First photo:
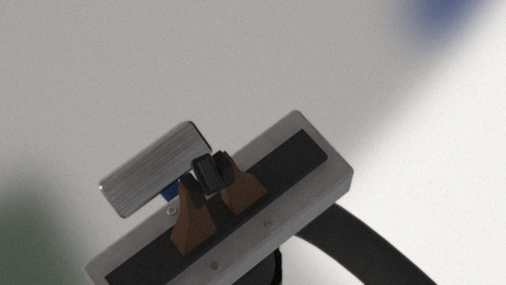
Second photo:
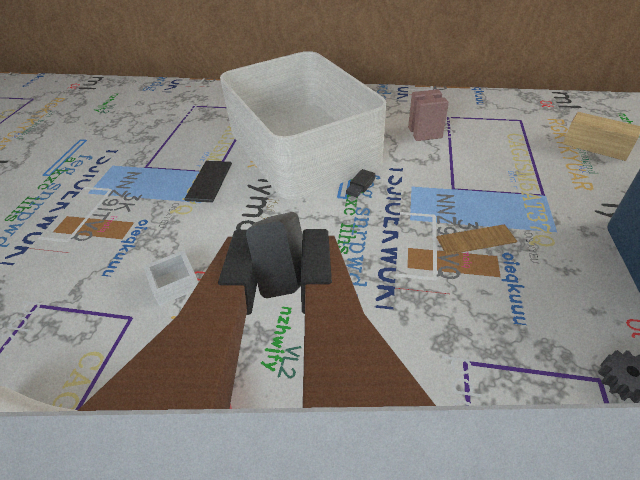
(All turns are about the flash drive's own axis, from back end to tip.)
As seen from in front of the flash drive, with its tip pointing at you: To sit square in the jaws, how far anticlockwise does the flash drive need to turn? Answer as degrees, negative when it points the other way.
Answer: +12

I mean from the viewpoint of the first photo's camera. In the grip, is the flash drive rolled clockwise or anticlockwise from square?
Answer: clockwise

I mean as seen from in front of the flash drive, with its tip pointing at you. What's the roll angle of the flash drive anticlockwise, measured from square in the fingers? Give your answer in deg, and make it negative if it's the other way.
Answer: -12
